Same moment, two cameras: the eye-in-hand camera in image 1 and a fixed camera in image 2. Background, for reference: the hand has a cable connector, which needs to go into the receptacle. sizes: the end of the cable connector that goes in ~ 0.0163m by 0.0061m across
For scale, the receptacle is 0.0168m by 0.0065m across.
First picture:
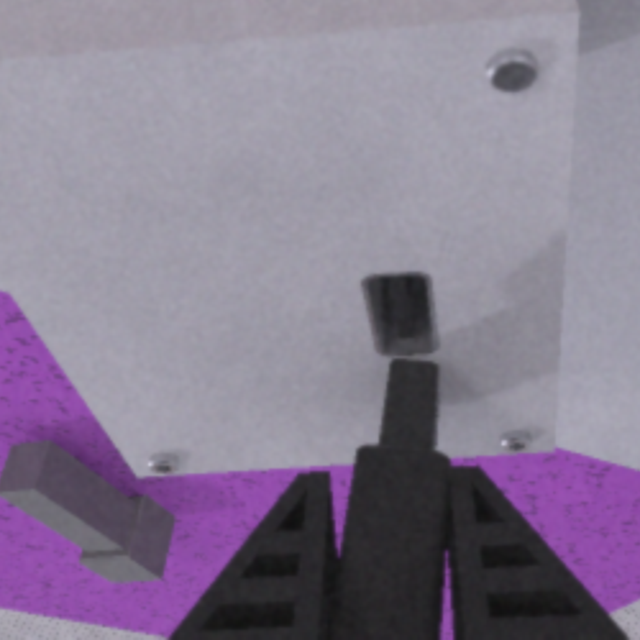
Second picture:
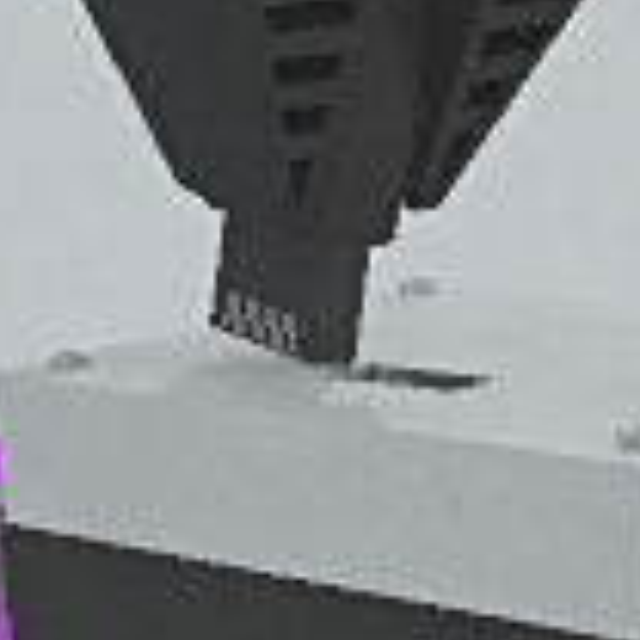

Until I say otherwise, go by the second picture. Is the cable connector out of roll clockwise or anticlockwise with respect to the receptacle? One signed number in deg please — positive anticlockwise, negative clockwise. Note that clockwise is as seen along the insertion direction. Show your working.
Across its tip, its midline runs from (257, 345) to (305, 344)
Matched to the receptacle, that would run from (258, 346) to (303, 343)
So it's rolled about 4° clockwise
Answer: -4

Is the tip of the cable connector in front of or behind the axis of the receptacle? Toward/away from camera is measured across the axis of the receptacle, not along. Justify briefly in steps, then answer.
The second picture: tip at (281, 345), receptacle at (409, 377)
The first picture: tip at (414, 399), receptacle at (402, 316)
Let g be the gap along the axis, d the offset away from the second picture's camera, and s the offset to the right in the second picture
s ≈ -12.0 mm
In the second picture it looks 3.8 mm out along the axis: 0.98 g + 0.18 d = 3.8
In the first picture it looks 1.3 mm across the axis (right is positive): -0.64 d - 0.76 s = 1.3
Solving: g = 1.6 mm, d = 12.2 mm
Answer: behind

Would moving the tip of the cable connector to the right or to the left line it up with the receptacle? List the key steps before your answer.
Tip at (281, 345), receptacle at (409, 377)
Gap along the axis ≈ 1.6 mm
Pushed straight in, it lands at (282, 361)
Its miss has a component of 126.0 px to the left
Scale that way ≈ 10.48 px/mm
Offset = 126.0 / 10.48 = 12.0 mm
Answer: right

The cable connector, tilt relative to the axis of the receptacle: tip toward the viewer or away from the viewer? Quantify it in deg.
2 deg away

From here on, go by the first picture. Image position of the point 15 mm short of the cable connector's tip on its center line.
(401, 518)

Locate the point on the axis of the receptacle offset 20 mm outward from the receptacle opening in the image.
(407, 500)

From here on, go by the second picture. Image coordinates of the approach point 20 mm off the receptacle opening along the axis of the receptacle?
(397, 162)

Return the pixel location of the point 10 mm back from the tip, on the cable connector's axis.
(295, 243)

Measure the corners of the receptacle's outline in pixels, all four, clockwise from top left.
(322, 375), (370, 364), (499, 380), (451, 392)

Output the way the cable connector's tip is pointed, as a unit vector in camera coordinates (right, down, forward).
[-0.16, 0.94, 0.31]

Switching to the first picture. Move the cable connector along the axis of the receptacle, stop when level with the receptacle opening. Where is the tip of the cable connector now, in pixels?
(414, 386)

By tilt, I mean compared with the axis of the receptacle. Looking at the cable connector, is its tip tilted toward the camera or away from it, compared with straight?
away

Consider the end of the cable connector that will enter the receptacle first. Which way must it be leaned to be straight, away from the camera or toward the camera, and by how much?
Toward the camera, 9°
